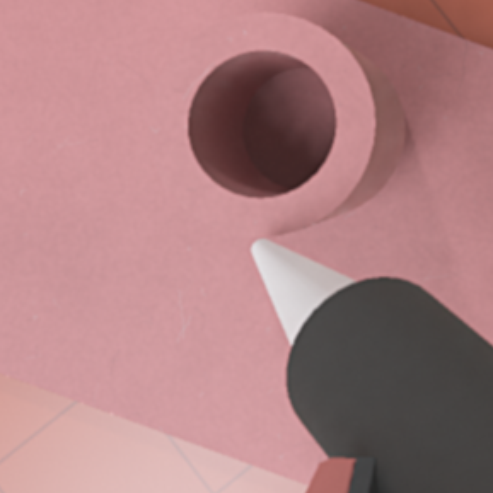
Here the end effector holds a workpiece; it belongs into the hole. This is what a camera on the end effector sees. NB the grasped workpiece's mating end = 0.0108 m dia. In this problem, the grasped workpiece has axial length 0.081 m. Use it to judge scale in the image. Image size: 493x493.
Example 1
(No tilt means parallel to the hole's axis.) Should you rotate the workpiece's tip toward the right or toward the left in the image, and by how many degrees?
Toward the right, 28°
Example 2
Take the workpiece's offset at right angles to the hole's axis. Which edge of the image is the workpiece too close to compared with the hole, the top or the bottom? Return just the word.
bottom
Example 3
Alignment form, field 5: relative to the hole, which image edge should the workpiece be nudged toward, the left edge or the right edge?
Left edge
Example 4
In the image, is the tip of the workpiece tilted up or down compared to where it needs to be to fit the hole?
up
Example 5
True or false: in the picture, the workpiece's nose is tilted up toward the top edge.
True
